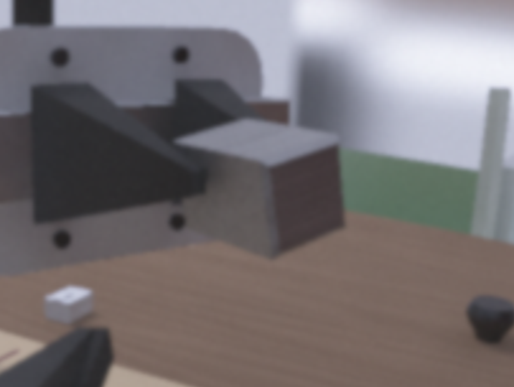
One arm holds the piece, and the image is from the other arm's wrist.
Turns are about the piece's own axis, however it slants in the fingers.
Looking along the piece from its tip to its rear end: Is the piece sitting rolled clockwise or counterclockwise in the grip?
counterclockwise
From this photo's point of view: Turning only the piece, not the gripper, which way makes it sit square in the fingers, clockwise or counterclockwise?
clockwise
